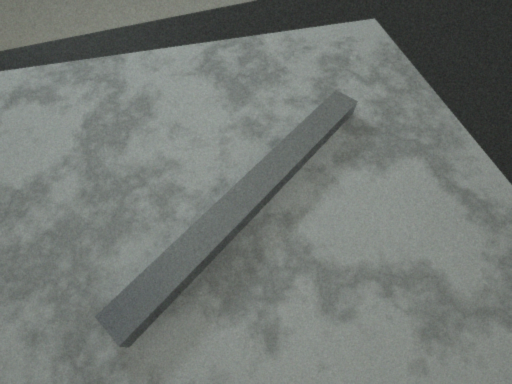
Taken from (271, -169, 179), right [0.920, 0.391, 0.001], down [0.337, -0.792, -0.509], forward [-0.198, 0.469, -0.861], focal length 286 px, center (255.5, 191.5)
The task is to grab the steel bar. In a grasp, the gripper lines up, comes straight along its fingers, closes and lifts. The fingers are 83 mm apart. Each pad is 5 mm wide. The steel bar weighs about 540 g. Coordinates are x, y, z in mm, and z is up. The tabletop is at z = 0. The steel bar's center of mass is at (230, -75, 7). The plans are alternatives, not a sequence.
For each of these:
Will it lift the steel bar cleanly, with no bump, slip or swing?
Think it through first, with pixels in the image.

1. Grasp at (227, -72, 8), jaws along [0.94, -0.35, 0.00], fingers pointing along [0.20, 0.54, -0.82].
Open fingertips: (212, 152) and (297, 222)
Their height above the table: 8 mm
Way in: clear.
The fingers overlap it by 9 mm from their tips.
Width at the pads: 21 mm
Once gripped, the pads press on it head-on.
Weight: about 540 g
Center of mass: (254, 191)
The pads can hold that.
Answer: Yes.

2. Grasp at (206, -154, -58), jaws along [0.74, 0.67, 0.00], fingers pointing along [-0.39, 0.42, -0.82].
Open fingertips: (131, 322) and (236, 284)
Their height above the table: -58 mm
Way in: a finger hits the table at (253, 334).
Answer: No.

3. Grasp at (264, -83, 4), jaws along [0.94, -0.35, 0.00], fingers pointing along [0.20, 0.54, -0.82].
Open fingertips: (251, 183) and (348, 261)
Their height above the table: 4 mm
Way in: a finger hits the steel bar at (240, 181).
Answer: No.

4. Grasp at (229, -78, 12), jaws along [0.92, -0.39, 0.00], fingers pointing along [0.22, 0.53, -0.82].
Open fingertips: (211, 155) and (296, 231)
Their height above the table: 12 mm
Way in: clear.
The fingers overlap it by 4 mm from their tips.
Width at the pads: 21 mm
Once gripped, the pads press on it about 5° from head-on.
Weight: about 540 g
Center of mass: (254, 191)
The pads can hold that.
Answer: Yes.

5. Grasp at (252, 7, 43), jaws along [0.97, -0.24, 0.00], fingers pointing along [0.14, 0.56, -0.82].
Open fingertips: (280, 61) and (383, 109)
Their height above the table: 43 mm
Way in: clear.
Between the pads: nothing. They close 34 mm short of it.
Answer: No.
